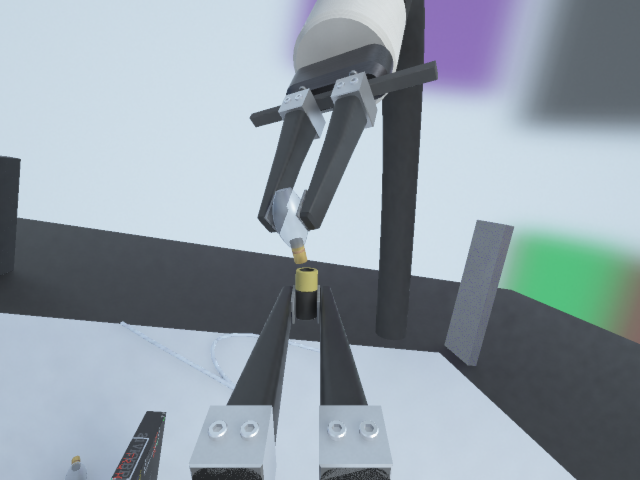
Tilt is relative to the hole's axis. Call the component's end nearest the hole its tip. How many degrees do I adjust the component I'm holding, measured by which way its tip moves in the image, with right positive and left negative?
-14°

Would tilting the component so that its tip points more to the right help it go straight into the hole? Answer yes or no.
no

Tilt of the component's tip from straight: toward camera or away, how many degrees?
Away, 9°

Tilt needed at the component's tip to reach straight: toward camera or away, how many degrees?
Toward, 9°

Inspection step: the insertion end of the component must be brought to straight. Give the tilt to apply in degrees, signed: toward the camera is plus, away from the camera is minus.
9°

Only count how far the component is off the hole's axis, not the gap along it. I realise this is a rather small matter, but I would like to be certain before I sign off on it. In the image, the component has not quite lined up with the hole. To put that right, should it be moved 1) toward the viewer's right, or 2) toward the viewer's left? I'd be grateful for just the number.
1

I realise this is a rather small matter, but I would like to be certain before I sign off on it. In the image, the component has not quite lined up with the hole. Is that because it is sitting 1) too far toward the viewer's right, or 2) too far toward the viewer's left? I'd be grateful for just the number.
2

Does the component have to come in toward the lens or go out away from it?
in

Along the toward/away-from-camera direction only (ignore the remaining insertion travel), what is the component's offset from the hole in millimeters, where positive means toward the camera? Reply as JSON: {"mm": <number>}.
{"mm": -3}
